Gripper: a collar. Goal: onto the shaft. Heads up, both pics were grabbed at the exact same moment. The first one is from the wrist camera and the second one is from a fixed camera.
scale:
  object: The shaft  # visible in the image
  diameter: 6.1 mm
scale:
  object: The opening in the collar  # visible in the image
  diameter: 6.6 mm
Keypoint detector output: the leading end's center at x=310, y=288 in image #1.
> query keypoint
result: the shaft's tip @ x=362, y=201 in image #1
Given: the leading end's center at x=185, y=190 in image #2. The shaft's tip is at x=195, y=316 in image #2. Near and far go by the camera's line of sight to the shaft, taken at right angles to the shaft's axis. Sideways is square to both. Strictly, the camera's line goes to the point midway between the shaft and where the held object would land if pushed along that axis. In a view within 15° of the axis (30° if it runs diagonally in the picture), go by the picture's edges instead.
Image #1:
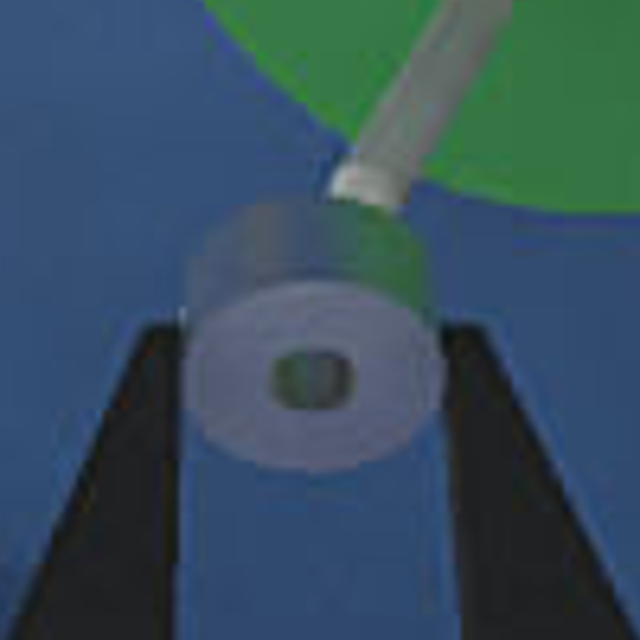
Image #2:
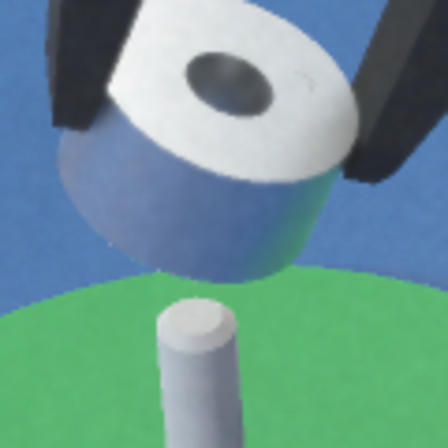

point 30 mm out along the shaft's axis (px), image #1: x=227, y=422
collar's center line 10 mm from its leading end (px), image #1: x=313, y=375
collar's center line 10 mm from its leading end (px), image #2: x=227, y=89
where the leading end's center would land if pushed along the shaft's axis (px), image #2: x=195, y=317
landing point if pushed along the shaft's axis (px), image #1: x=362, y=203
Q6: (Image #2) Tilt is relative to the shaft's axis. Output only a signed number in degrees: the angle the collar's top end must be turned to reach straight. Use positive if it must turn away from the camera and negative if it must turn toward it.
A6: 3
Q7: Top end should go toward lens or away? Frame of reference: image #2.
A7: away
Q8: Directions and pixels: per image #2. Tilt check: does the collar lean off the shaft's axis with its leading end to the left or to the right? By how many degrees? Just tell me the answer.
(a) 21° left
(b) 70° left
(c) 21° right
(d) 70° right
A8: a
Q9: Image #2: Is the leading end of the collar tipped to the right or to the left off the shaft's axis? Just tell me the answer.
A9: left
